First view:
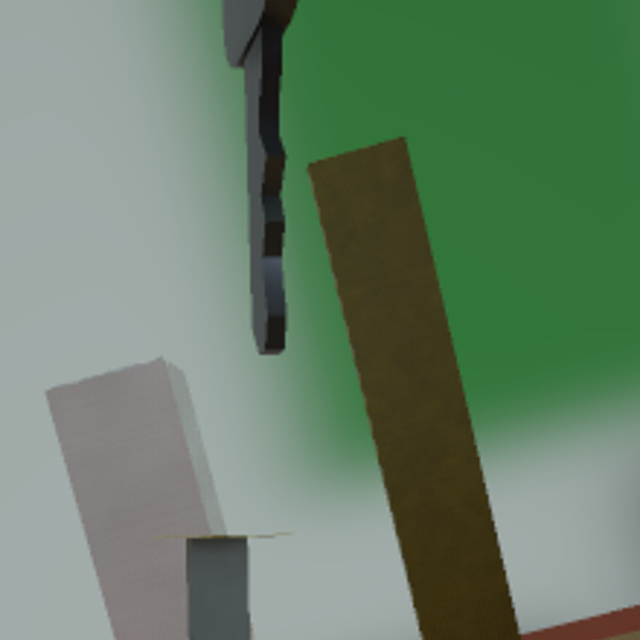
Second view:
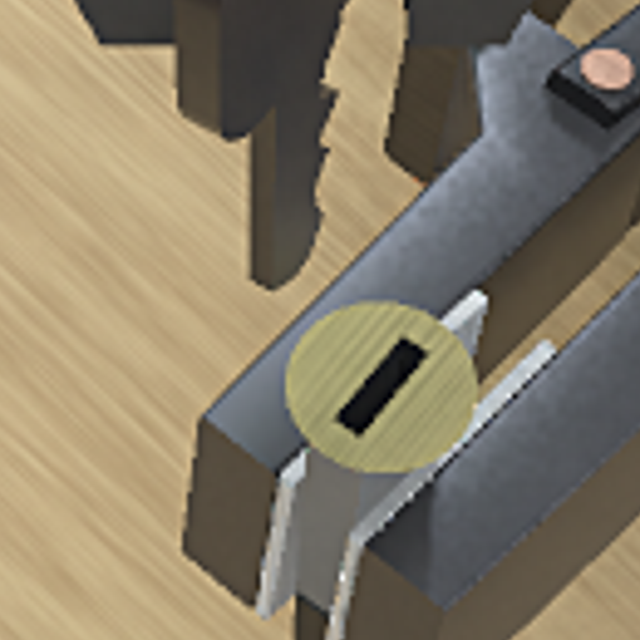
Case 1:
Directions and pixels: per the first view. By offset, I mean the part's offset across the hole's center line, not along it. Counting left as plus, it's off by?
-5.7 mm
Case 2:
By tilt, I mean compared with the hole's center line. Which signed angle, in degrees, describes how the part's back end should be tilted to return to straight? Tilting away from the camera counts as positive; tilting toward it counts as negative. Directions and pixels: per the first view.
-2°
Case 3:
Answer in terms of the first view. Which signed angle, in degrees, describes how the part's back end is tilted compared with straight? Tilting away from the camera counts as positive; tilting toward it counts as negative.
+2°
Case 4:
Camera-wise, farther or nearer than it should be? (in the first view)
Farther
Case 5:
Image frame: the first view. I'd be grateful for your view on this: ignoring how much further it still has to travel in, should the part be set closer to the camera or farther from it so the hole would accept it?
closer
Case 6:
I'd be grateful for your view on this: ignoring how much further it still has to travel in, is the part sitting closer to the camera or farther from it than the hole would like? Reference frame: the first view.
farther
